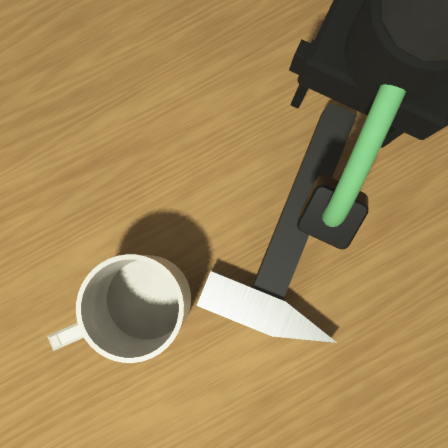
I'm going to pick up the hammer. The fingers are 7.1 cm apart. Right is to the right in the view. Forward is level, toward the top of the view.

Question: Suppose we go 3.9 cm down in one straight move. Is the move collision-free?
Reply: No
